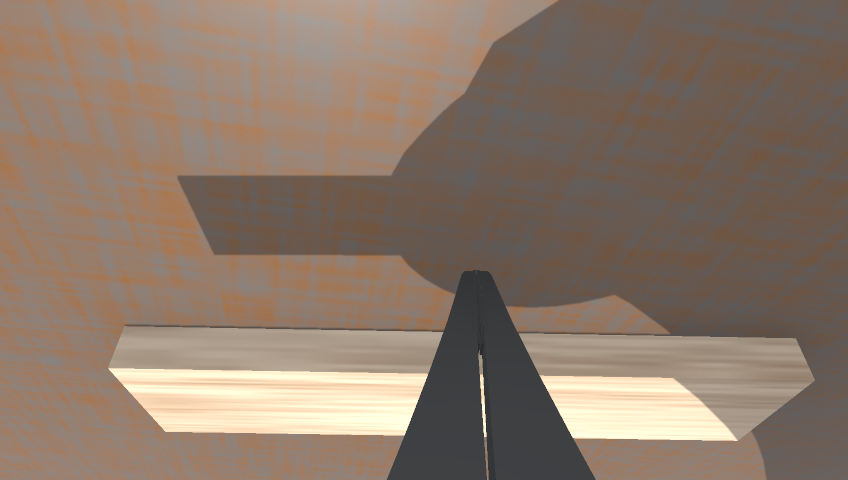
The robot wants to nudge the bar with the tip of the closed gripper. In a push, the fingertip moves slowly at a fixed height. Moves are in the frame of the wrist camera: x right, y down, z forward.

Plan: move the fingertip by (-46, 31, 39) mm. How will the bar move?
It slides, and turns counterclockwise by about 10° (seen from above).
